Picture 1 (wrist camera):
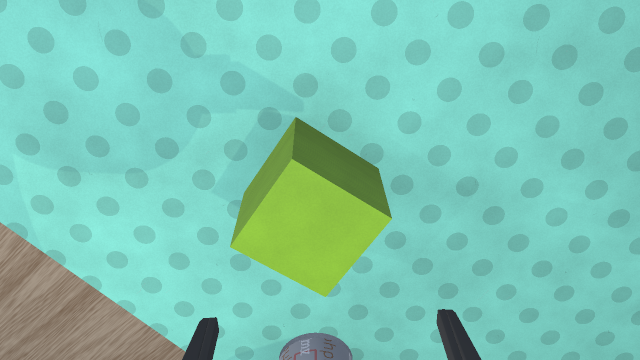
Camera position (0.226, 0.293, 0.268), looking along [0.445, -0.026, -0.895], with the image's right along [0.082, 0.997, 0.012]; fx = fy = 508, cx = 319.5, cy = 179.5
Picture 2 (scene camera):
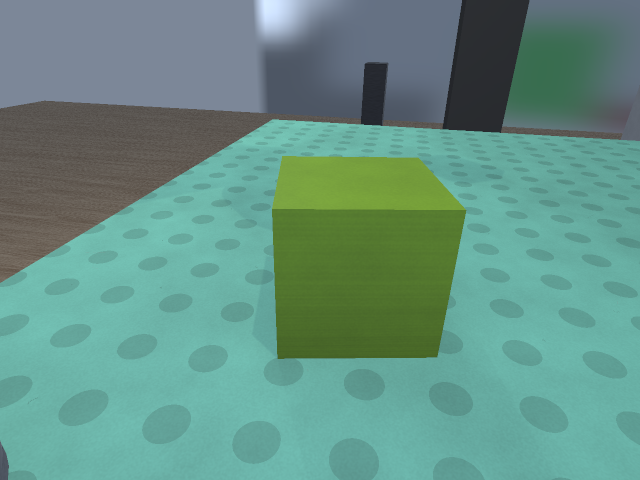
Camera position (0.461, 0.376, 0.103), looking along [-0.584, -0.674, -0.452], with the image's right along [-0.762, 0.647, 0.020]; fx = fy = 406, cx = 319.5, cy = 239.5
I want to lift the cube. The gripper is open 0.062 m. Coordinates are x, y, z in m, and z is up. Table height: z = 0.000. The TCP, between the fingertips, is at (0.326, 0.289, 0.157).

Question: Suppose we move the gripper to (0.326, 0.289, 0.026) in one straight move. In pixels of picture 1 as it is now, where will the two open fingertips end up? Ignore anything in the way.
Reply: (260, 145) and (381, 141)

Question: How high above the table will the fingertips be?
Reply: 0.026 m

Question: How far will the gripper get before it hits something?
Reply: All the way
